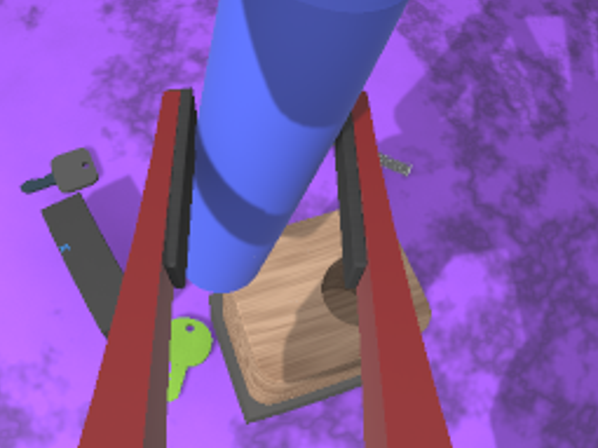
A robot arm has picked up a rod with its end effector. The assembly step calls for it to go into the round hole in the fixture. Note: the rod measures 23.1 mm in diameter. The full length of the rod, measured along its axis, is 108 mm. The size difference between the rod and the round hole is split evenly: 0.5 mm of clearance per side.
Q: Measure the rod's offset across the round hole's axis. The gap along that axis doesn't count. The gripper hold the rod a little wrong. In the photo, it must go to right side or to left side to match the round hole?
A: Right side

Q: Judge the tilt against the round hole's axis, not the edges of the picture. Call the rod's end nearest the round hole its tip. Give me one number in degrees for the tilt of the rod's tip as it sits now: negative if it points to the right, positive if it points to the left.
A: +6.8°

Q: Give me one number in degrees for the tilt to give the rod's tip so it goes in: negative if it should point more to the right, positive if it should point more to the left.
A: -6.8°

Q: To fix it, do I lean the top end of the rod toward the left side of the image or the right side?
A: Left side
